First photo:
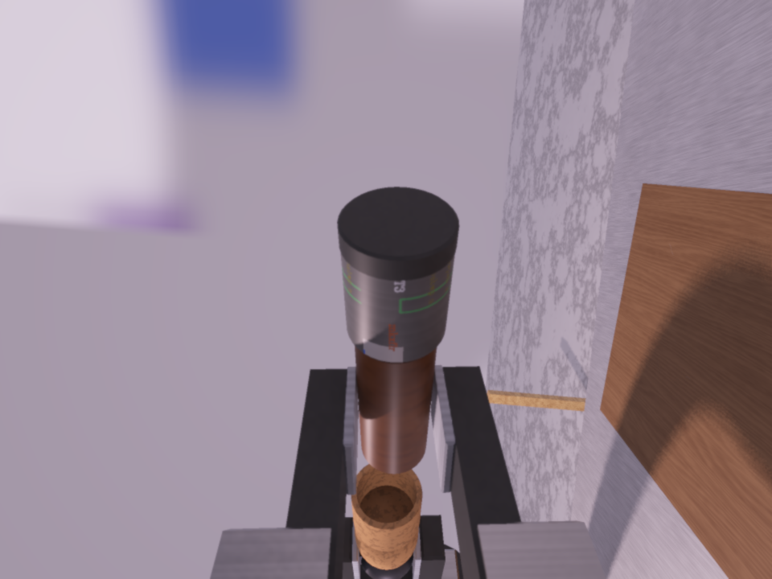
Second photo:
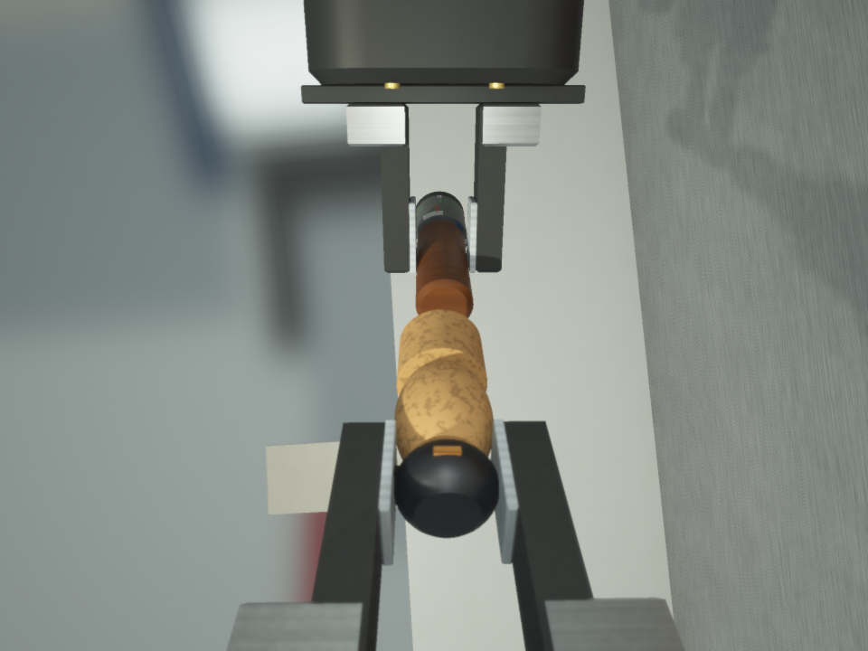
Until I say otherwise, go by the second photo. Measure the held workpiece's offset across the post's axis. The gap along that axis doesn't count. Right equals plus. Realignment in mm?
2.1 mm
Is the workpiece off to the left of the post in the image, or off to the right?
It's off to the left.
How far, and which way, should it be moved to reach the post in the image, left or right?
2.1 mm right
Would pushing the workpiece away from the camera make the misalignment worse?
No
